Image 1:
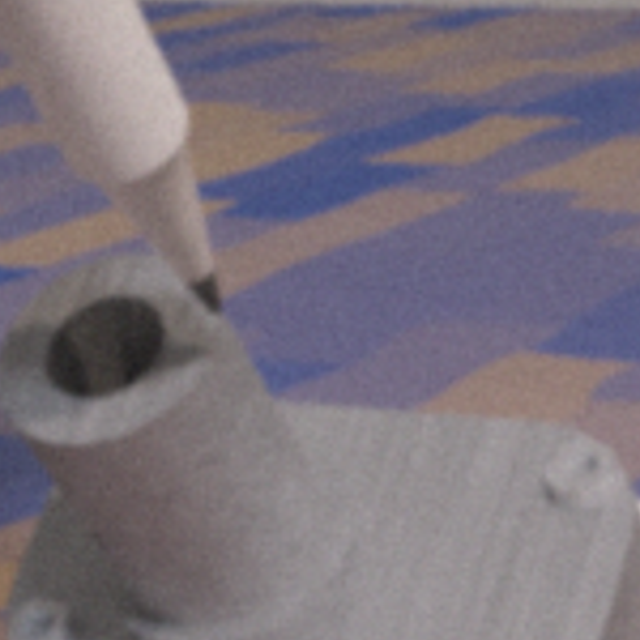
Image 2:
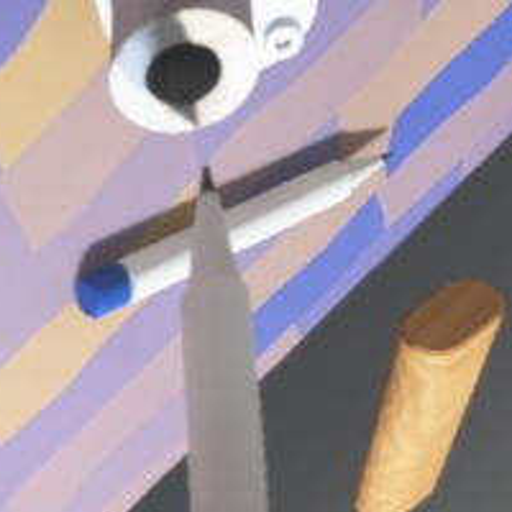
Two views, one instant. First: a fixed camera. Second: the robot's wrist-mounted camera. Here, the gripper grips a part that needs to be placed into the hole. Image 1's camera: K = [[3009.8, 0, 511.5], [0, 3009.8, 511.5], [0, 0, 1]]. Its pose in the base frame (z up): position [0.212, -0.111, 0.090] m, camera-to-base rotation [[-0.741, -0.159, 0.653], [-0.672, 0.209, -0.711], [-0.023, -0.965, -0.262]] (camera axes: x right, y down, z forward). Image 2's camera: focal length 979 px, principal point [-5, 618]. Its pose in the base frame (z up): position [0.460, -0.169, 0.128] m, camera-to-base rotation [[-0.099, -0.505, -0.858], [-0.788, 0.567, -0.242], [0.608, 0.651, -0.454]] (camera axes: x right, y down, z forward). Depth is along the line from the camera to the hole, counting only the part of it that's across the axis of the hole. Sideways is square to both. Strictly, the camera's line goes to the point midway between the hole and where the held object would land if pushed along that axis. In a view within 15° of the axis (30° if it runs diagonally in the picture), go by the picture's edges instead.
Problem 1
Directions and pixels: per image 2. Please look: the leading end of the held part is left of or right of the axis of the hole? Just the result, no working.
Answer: right

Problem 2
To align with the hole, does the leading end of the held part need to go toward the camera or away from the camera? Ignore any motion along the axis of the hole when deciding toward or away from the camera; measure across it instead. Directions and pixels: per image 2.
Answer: toward

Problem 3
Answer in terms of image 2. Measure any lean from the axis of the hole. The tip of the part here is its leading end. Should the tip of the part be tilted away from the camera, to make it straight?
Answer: Yes

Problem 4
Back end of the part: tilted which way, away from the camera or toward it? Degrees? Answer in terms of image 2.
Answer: Away from the camera, 3°
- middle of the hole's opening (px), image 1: [104, 347]
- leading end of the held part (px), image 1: [216, 310]
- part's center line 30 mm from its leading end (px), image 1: [74, 33]
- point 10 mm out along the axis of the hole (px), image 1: [52, 266]
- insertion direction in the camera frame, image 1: [0.28, 0.55, 0.79]
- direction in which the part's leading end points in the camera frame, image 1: [0.23, 0.55, 0.80]
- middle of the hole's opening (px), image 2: [183, 75]
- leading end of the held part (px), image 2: [205, 167]
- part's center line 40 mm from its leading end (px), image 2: [224, 439]
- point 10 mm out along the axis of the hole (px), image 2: [186, 139]
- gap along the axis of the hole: 5 mm
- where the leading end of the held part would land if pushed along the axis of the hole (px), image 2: [204, 139]
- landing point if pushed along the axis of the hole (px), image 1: [239, 347]

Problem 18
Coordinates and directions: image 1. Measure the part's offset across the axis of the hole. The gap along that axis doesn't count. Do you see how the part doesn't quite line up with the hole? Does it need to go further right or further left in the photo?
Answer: It needs to go further left.
